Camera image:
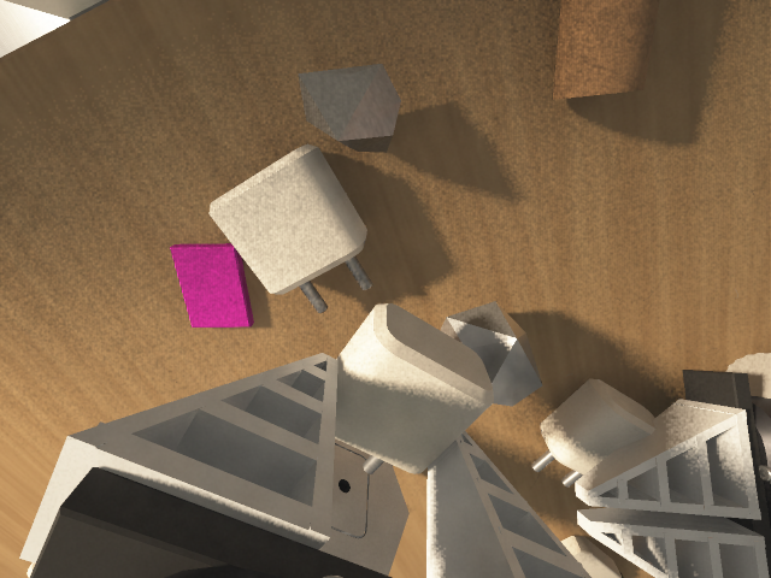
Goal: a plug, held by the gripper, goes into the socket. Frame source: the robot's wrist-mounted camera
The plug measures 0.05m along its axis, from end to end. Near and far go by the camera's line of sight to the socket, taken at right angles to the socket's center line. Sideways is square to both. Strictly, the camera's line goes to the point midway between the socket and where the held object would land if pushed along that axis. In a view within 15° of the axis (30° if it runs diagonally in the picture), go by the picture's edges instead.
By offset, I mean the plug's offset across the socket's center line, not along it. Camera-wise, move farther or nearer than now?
Farther
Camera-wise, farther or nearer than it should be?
Nearer
